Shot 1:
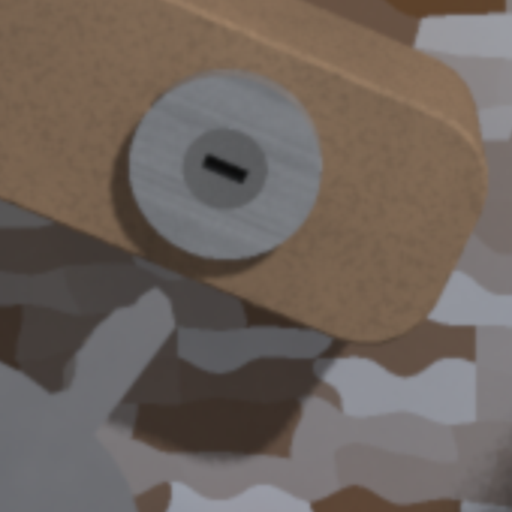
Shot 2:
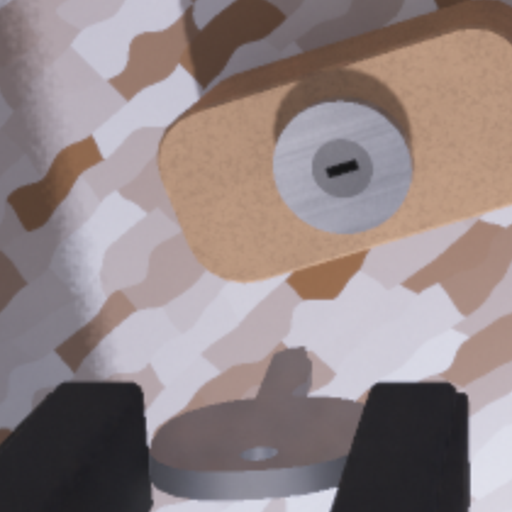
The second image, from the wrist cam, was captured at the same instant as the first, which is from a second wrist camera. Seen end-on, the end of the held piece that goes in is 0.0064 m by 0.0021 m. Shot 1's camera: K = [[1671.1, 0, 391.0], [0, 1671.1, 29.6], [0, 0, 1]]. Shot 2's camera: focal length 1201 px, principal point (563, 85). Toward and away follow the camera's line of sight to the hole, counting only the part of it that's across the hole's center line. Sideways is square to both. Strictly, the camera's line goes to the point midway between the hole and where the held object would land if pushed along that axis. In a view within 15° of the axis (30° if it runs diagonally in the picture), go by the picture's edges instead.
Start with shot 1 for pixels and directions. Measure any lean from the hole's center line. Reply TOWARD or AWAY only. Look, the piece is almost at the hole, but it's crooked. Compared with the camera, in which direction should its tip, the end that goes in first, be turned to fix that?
AWAY

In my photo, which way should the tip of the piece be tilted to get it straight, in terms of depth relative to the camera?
Away from the camera

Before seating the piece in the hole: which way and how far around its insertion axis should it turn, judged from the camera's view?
counterclockwise 18°

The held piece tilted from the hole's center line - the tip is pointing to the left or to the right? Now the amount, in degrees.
11° right

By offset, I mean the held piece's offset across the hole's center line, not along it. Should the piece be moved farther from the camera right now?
Yes
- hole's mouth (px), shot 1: (225, 169)
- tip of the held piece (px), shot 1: (156, 299)
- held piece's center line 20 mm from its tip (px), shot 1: (81, 391)
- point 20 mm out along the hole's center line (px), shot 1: (210, 215)
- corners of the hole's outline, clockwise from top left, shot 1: (207, 153), (249, 170), (242, 184), (201, 167)
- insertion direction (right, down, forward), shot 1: [0.00, -0.23, 0.97]
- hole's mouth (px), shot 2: (342, 168)
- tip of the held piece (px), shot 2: (298, 353)
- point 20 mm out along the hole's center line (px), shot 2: (323, 200)
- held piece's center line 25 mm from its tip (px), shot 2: (280, 408)
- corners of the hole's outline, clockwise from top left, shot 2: (324, 168), (355, 158), (359, 169), (328, 178)
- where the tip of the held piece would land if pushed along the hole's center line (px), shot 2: (372, 199)
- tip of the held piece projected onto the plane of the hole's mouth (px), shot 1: (222, 111)

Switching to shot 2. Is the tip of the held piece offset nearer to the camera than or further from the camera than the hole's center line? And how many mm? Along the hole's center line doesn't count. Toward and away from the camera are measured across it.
2.8 mm further

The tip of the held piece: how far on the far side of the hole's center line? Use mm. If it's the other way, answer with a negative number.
2.8

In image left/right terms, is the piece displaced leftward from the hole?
No
